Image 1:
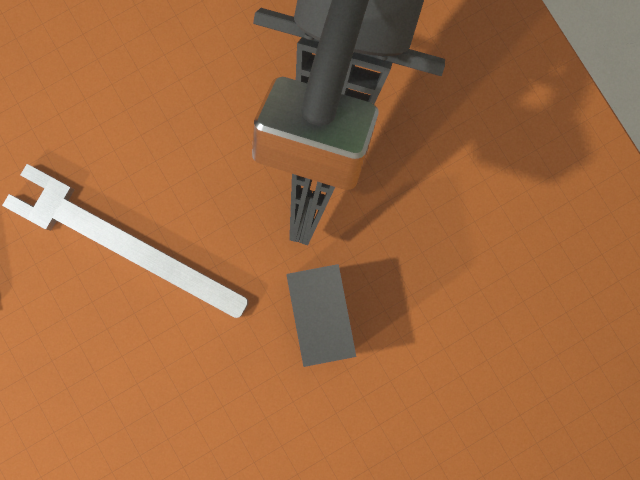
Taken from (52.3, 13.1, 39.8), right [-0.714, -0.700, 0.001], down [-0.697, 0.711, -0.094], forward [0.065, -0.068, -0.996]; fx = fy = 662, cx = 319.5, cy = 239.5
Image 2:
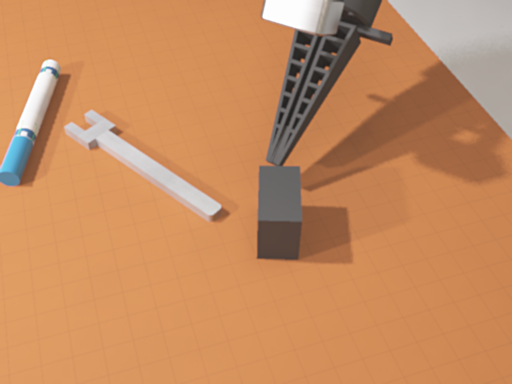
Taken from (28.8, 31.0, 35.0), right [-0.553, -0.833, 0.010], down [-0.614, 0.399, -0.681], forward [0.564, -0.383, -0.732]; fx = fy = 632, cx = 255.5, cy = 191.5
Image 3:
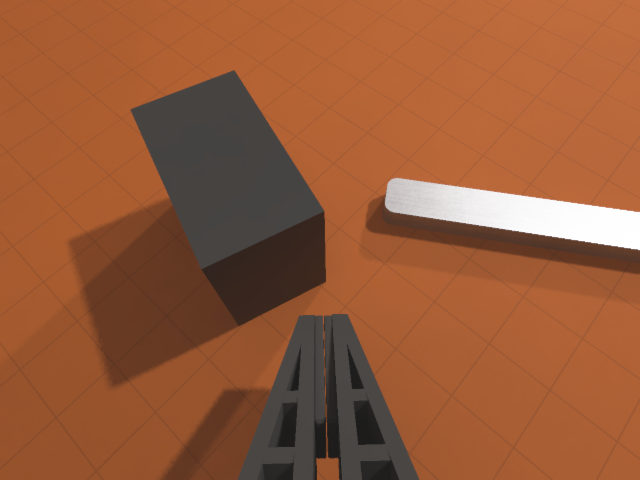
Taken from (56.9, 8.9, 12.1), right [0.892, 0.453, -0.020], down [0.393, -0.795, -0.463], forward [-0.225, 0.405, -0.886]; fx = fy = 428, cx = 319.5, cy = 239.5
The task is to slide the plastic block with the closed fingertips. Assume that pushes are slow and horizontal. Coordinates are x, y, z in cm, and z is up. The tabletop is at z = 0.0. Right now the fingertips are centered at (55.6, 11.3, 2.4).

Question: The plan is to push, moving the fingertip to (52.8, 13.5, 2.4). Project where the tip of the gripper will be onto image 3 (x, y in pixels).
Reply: (270, 211)

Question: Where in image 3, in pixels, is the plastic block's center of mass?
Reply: (236, 203)

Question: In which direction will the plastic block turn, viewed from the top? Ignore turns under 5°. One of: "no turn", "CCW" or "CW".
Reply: CCW
